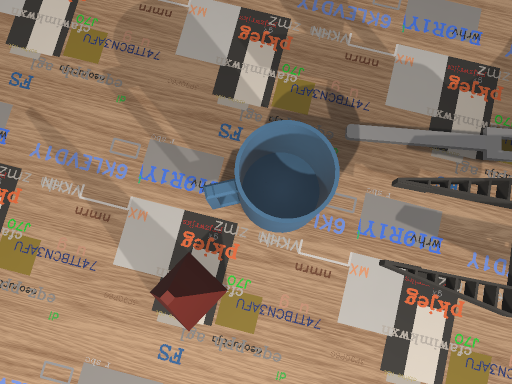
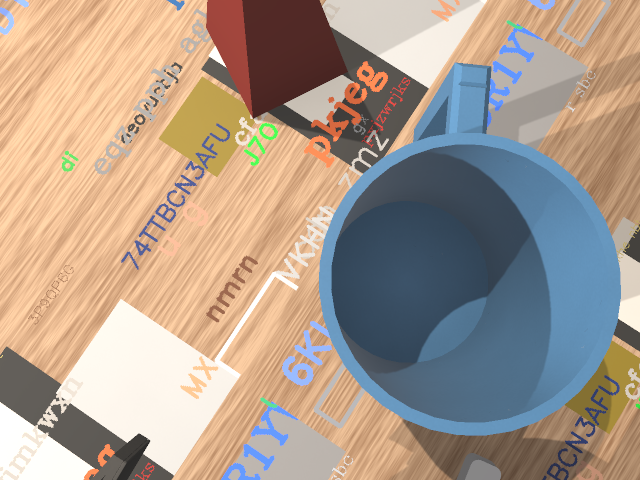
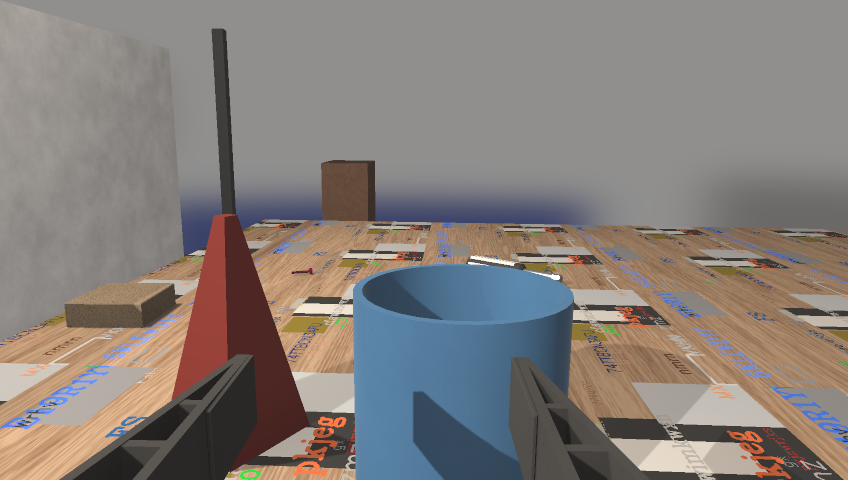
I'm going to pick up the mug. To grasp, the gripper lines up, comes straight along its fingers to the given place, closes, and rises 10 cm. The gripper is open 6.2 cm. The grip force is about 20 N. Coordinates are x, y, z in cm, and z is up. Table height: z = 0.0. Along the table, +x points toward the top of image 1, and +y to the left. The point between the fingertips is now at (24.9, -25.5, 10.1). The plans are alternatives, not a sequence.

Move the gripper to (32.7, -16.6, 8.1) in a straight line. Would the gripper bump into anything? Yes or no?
Yes

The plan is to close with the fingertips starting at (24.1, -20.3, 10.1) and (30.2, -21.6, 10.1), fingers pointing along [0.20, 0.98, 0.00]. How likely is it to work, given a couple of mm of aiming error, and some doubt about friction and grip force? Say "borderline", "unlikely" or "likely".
unlikely
